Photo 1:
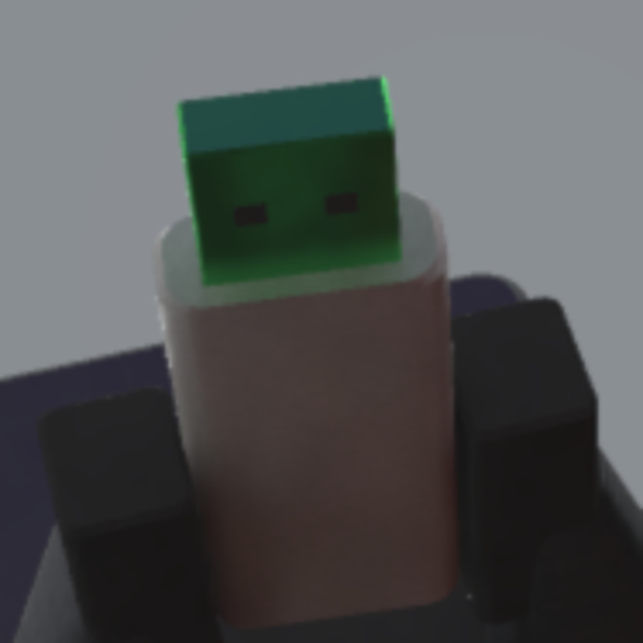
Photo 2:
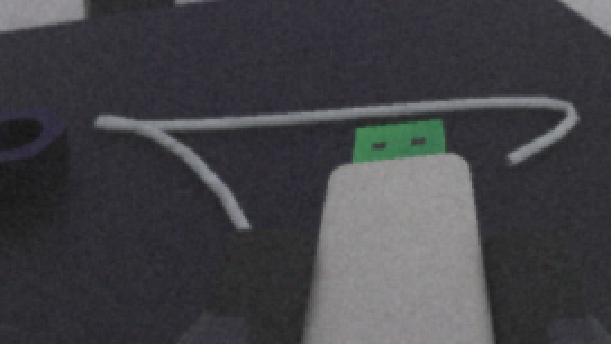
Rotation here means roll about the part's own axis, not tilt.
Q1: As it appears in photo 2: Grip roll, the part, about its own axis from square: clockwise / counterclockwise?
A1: counterclockwise
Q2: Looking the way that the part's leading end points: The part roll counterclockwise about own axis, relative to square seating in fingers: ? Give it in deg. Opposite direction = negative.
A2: 7
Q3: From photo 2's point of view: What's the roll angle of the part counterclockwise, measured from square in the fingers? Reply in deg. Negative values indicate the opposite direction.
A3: 7
